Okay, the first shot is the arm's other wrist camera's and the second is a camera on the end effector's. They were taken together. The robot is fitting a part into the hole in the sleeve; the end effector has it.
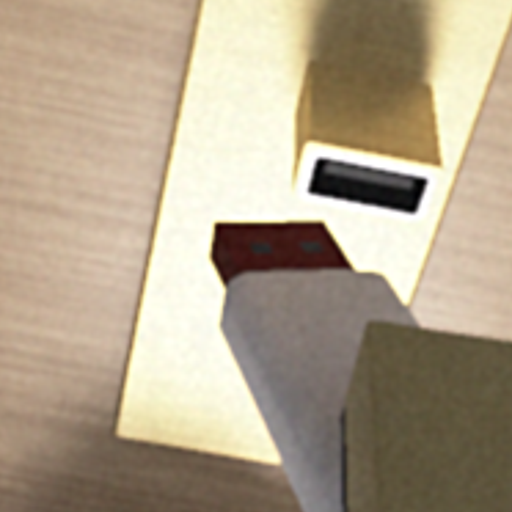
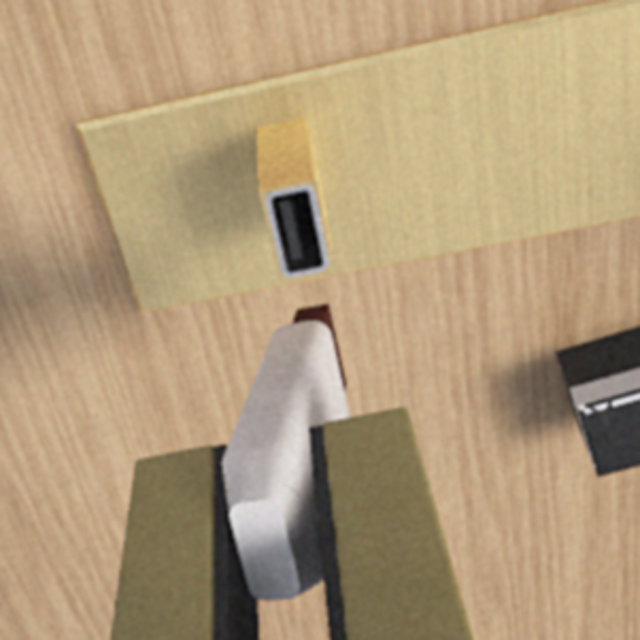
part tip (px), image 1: [265, 237]
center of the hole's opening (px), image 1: [367, 185]
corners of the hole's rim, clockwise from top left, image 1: [315, 154], [431, 177], [417, 216], [304, 194]
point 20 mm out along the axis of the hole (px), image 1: [372, 300]
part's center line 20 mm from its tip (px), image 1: [330, 351]
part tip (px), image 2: [321, 346]
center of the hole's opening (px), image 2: [297, 232]
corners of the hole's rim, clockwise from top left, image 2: [269, 197], [308, 188], [324, 266], [287, 273]
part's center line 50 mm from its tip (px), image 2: [266, 548]
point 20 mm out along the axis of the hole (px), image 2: [307, 320]
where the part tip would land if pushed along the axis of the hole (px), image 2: [315, 293]
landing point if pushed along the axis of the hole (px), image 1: [269, 171]
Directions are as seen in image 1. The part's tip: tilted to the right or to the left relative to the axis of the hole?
left
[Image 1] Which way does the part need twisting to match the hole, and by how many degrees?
Clockwise, 2°
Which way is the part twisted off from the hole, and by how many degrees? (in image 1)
Counterclockwise, 2°
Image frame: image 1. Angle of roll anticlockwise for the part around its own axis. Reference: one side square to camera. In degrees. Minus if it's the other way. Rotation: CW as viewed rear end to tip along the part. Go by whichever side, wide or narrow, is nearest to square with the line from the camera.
-34
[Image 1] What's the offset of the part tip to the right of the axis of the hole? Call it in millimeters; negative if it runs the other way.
-11
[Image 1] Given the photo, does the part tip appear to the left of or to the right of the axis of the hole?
left
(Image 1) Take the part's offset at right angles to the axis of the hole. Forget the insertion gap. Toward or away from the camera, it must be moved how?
Away from the camera
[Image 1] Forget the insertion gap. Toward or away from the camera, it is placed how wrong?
Too much toward the camera
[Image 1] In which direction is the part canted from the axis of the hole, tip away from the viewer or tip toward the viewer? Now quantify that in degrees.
away, 3°
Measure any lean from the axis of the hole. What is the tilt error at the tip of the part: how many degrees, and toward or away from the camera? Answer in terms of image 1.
3° away from the camera
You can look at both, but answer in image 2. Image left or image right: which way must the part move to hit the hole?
Image left
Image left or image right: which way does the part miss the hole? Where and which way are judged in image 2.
Image right
